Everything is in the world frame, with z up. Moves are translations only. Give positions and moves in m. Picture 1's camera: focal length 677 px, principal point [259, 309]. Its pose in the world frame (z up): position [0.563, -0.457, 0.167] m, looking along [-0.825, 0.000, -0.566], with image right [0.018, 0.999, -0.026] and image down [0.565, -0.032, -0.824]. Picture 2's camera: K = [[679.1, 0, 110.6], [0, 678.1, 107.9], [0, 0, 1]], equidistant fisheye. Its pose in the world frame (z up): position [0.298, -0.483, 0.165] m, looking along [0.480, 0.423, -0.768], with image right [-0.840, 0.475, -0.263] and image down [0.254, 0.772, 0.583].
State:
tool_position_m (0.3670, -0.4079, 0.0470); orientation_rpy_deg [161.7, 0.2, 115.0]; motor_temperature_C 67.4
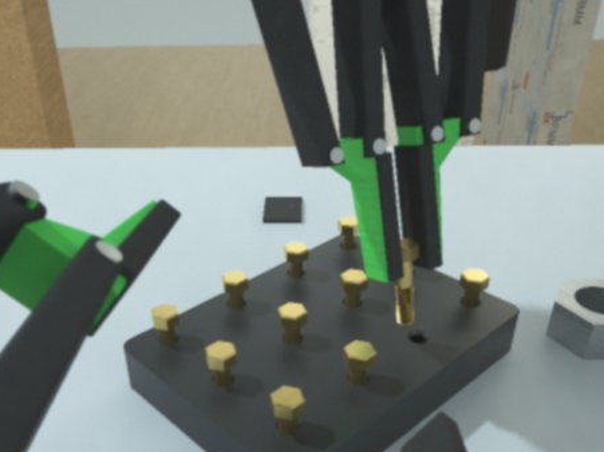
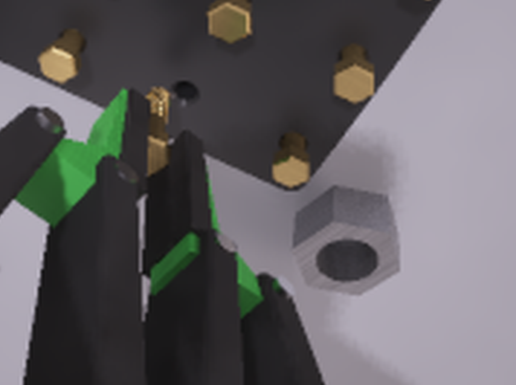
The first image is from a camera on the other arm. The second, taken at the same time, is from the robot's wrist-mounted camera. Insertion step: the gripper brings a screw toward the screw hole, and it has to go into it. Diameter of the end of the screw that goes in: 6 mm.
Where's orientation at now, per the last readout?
[161.7, 0.2, 115.0]

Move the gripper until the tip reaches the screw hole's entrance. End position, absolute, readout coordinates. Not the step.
(0.3642, -0.4018, 0.0381)
